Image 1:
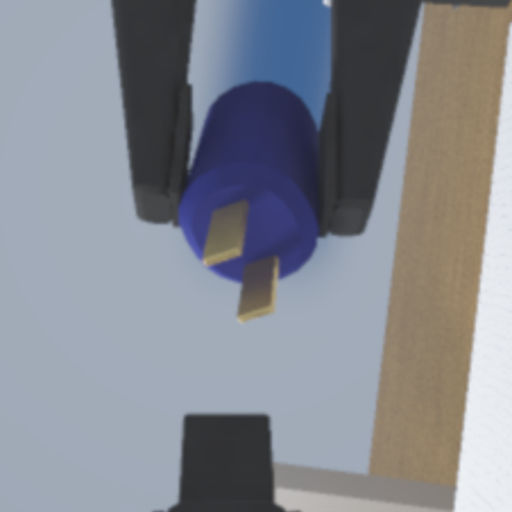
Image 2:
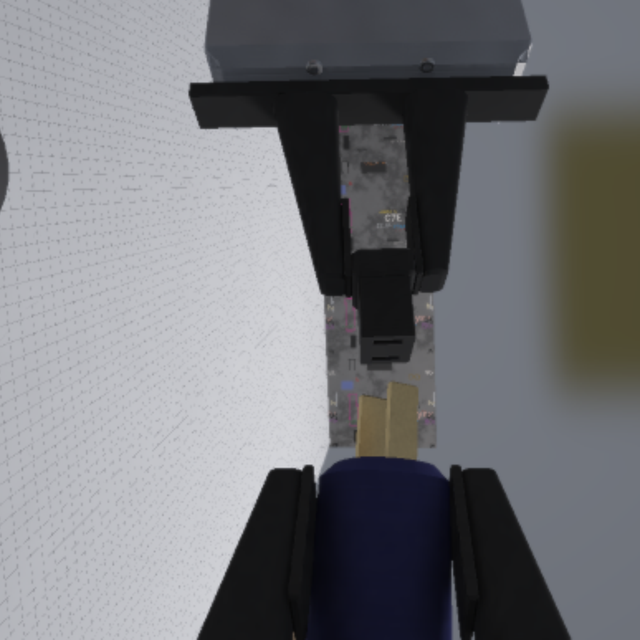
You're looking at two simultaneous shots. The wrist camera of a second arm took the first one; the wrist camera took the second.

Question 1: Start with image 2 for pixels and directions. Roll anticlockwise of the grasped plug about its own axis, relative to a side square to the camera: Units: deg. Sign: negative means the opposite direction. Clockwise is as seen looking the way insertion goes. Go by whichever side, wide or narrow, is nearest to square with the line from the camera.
-28.7
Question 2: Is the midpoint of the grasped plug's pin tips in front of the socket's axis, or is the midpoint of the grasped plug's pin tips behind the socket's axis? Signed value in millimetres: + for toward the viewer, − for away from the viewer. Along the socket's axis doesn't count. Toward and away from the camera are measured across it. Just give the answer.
22.2
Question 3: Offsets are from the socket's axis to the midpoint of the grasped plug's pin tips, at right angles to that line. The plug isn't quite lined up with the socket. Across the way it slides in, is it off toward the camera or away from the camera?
toward
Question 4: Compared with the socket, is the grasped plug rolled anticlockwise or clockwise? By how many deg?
26.3° clockwise
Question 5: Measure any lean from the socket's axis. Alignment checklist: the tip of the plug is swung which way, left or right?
right
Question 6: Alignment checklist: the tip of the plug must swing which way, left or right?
left
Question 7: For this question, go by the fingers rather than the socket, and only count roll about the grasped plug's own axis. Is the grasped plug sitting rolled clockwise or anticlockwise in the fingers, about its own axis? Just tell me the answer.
Clockwise
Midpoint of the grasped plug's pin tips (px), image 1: (238, 287)
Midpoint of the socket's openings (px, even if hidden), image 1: (226, 460)
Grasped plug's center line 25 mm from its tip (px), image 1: (251, 205)
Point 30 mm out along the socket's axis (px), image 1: (226, 334)
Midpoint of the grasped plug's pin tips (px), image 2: (387, 390)
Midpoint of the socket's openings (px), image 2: (386, 350)
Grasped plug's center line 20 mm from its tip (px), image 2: (383, 492)
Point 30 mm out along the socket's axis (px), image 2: (395, 474)
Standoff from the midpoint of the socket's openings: 16.2 mm
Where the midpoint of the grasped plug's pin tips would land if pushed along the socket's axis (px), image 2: (382, 318)
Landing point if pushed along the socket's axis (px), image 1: (240, 357)
